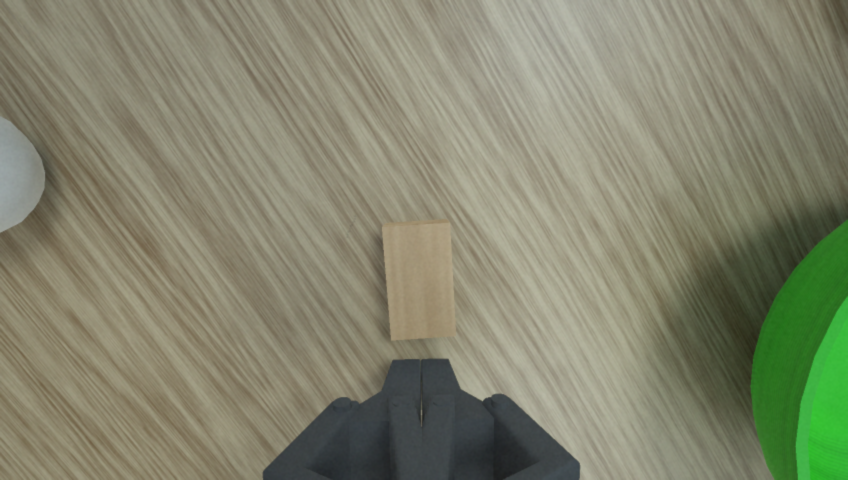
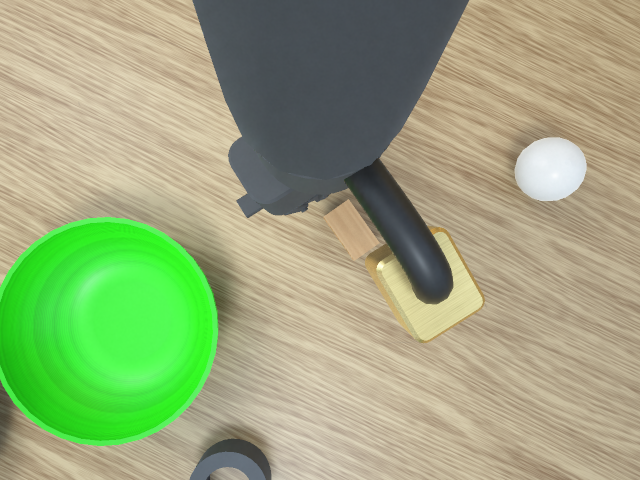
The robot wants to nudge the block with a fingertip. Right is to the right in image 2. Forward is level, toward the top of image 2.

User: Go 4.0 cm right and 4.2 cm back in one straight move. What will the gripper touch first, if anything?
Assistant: The block
